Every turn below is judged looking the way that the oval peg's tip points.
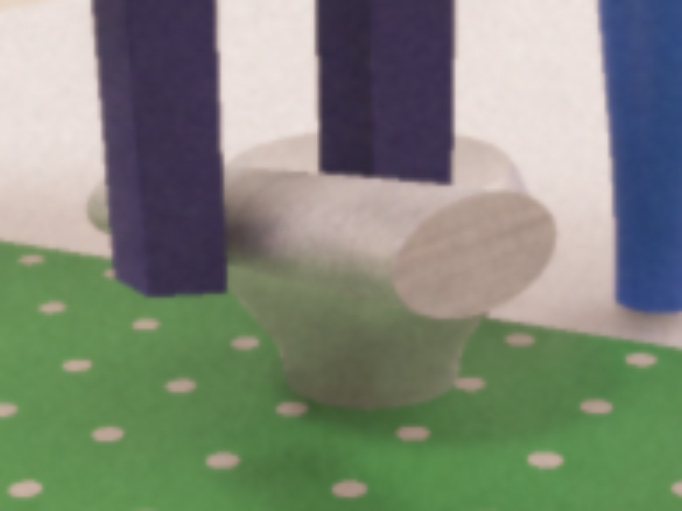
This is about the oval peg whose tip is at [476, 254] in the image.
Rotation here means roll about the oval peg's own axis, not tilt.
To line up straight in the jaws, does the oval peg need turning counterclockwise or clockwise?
counterclockwise

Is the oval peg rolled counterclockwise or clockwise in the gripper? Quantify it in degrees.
clockwise, 16°
